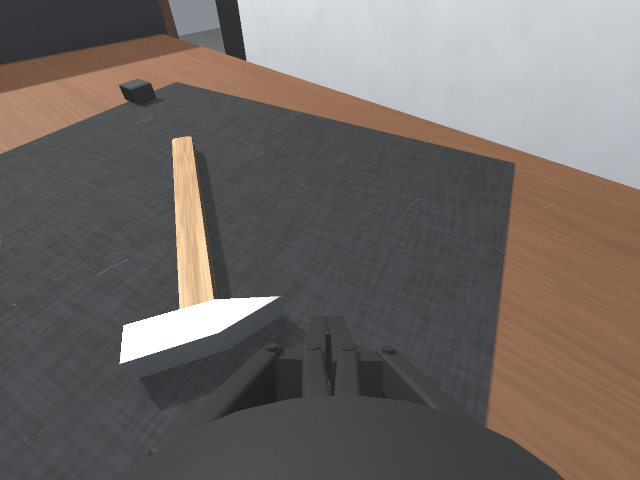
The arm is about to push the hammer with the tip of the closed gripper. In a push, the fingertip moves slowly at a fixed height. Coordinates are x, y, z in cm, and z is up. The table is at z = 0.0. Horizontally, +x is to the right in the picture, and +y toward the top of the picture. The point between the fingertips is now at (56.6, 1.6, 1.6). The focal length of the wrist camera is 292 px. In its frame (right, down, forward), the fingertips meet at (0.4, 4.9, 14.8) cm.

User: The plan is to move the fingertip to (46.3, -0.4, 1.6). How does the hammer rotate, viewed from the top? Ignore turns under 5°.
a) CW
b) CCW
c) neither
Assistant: c

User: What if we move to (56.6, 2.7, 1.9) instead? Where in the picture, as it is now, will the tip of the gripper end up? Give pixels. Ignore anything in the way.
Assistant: (326, 313)

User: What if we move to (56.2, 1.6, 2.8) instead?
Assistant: (319, 324)

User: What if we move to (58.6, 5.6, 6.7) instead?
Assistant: (370, 206)
